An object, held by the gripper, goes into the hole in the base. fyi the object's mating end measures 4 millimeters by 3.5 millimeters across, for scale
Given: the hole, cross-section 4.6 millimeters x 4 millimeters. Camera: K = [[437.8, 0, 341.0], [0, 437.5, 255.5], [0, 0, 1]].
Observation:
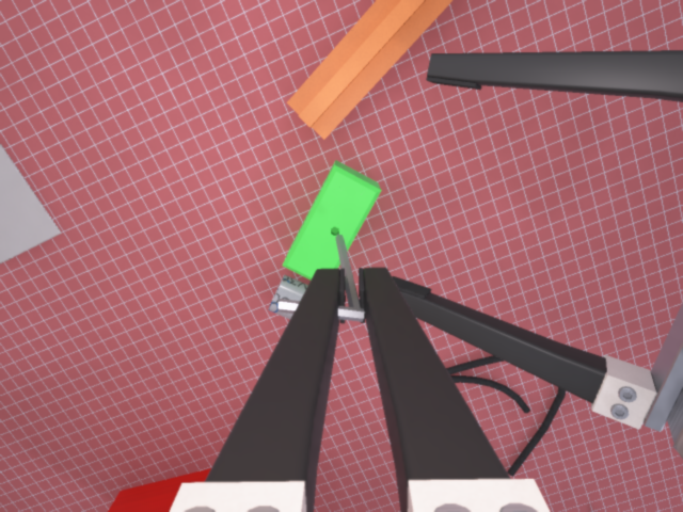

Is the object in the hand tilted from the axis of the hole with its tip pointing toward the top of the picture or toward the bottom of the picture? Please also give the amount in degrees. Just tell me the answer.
Up, 5°

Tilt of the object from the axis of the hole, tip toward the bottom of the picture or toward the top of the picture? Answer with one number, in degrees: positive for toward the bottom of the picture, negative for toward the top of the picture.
-5

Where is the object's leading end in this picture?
x=339, y=237

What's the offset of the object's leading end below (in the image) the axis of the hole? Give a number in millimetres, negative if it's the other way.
0

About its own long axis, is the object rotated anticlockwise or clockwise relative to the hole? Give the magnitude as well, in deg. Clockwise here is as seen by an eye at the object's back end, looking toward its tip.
Can't tell exactly from this view: probably between 2° anticlockwise and 32° anticlockwise. A closer look or another angle would help.

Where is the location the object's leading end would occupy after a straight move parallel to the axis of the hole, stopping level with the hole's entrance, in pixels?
x=339, y=232

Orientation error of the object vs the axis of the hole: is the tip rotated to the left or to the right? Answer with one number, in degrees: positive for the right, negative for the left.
-5

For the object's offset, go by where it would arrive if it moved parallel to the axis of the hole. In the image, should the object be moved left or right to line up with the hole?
Left

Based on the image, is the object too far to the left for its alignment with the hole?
No

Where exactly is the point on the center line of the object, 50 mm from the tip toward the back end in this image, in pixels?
x=350, y=288

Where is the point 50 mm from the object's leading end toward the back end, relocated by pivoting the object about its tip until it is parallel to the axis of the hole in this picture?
x=337, y=276

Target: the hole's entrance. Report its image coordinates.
x=334, y=231

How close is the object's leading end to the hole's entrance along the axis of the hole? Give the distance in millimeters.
Hard to tell when looking along the axis: probably 0 to 15 mm. A look from the side would settle it.
